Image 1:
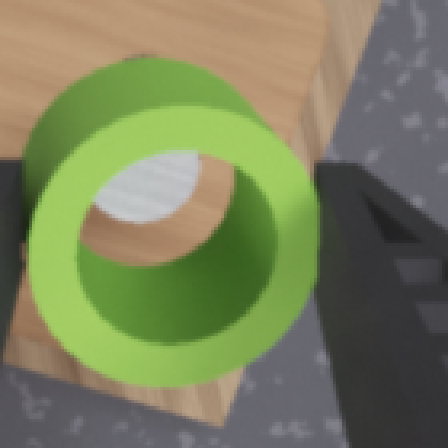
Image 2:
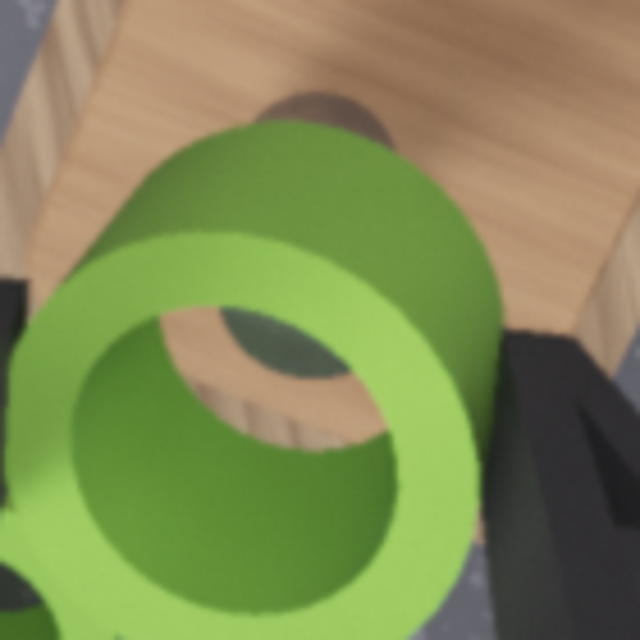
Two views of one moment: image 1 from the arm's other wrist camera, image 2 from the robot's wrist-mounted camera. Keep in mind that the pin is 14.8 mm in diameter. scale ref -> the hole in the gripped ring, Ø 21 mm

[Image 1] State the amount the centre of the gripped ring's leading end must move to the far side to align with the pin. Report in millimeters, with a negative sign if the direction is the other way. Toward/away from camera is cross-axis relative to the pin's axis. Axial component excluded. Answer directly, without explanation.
-0.2

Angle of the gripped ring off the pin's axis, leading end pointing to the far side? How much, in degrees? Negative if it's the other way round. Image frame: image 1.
+1

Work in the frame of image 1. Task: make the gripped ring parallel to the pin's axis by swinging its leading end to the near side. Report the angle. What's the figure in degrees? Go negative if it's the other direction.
+1
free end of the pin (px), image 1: [139, 165]
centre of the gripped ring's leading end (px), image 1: [146, 182]
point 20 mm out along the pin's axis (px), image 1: [134, 228]
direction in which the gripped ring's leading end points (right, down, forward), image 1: [-0.17, -0.20, 0.96]
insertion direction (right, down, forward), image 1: [0.00, -0.22, 0.98]
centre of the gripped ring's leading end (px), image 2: [297, 318]
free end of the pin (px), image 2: [312, 291]
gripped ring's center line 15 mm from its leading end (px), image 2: [251, 418]
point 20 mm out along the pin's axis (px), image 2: [308, 424]
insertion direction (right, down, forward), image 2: [0.05, -0.21, 0.98]
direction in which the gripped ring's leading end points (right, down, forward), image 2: [0.23, -0.20, 0.95]
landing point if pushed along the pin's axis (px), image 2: [299, 286]
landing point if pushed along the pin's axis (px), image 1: [147, 167]

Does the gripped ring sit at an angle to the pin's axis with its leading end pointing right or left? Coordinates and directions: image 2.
right
